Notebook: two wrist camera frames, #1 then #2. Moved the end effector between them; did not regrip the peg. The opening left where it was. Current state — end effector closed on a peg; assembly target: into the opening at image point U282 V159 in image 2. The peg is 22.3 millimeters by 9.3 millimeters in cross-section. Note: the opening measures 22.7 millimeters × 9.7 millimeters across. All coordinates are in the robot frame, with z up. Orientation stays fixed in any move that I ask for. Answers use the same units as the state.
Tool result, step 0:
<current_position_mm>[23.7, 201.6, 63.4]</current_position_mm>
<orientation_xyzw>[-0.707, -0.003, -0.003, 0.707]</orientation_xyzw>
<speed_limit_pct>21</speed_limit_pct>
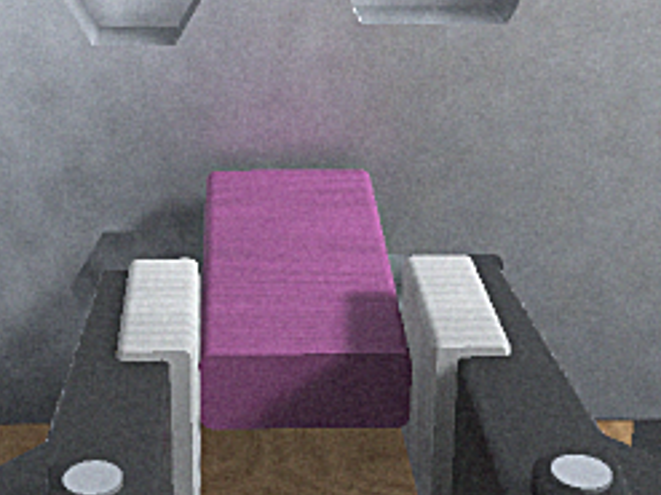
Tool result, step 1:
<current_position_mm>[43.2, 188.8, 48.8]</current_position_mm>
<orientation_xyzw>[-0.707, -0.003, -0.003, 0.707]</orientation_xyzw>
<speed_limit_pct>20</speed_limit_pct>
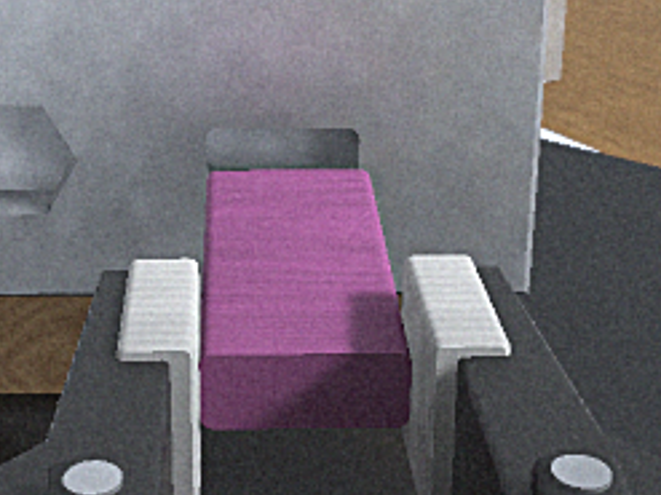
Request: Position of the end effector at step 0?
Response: [23.7, 201.6, 63.4]
